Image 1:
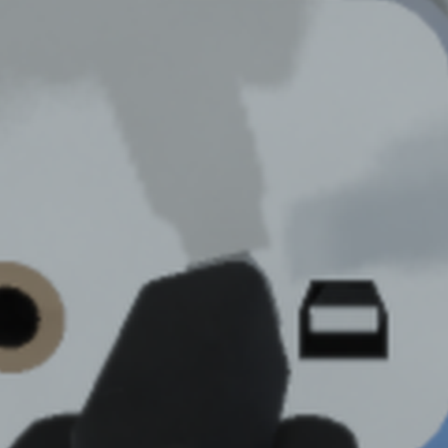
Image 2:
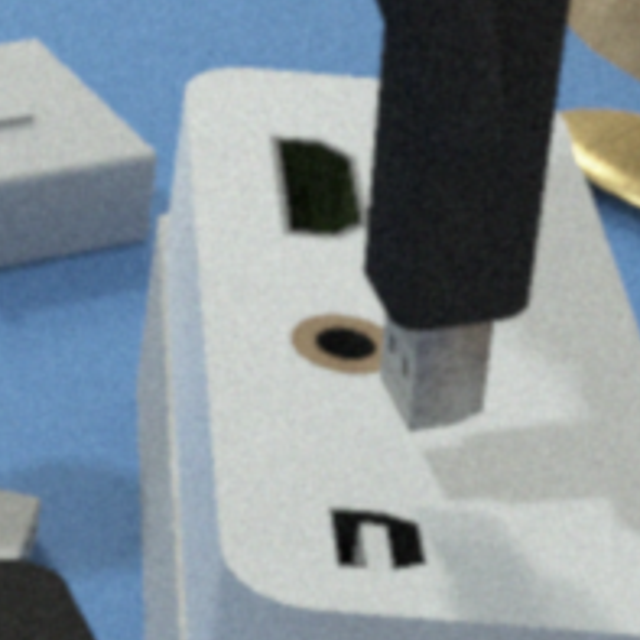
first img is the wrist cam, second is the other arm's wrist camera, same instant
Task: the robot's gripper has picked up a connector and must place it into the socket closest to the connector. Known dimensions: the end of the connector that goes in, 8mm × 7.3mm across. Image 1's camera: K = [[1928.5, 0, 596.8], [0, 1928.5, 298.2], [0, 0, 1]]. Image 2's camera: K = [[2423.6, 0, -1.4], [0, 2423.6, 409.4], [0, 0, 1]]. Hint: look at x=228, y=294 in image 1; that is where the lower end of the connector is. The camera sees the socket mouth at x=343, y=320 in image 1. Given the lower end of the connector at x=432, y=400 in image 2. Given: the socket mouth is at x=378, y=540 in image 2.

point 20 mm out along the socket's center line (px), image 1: x=315, y=370
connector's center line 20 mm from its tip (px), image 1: x=204, y=367
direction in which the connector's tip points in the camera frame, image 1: [-0.08, -0.30, 0.95]
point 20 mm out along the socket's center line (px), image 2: x=417, y=350
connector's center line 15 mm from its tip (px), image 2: x=447, y=262
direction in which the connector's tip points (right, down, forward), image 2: [0.02, 0.78, 0.62]
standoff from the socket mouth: 9.0 mm
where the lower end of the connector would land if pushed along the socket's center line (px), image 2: x=415, y=482
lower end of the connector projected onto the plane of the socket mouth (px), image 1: x=245, y=275
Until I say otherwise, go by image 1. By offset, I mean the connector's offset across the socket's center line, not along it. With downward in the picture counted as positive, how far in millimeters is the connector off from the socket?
-4.5 mm
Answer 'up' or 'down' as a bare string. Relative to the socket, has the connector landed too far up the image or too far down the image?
up
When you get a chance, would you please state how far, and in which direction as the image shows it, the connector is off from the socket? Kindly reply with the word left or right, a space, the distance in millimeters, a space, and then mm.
left 9.2 mm
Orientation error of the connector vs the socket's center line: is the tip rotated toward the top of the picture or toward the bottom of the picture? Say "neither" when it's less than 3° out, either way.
up
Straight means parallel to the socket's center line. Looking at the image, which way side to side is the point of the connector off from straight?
Left
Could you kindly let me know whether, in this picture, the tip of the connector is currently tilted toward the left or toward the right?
The tip is tilted toward the left.
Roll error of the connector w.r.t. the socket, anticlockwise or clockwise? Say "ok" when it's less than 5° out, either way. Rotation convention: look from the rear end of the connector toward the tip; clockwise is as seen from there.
anticlockwise
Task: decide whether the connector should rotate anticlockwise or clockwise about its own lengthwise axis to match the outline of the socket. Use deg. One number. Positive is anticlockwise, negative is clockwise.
-13
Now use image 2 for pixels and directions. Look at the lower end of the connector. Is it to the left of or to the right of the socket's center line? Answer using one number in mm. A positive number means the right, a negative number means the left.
2.2
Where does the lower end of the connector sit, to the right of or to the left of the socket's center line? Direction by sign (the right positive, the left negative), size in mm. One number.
2.2
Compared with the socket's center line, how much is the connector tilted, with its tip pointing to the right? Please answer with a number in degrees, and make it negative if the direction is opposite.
5
